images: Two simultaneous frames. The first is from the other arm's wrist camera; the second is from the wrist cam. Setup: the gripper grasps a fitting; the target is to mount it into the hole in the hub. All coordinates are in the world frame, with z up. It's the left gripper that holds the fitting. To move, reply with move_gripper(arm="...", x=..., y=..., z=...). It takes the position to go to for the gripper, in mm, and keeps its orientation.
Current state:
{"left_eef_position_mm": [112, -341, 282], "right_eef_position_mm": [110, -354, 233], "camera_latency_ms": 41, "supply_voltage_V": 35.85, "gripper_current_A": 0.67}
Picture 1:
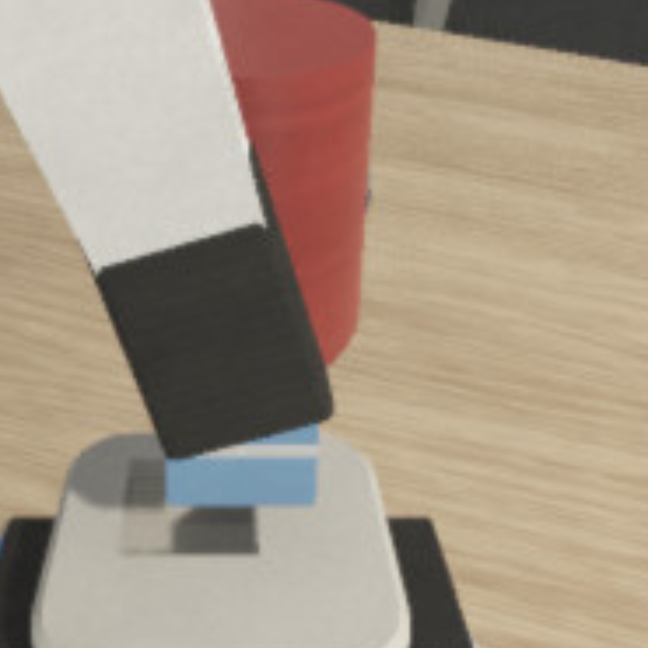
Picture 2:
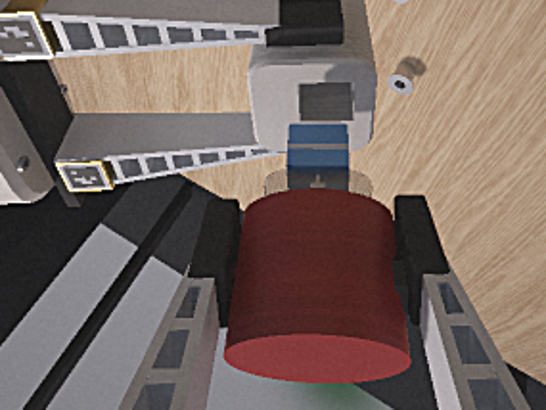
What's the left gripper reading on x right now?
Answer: 112 mm
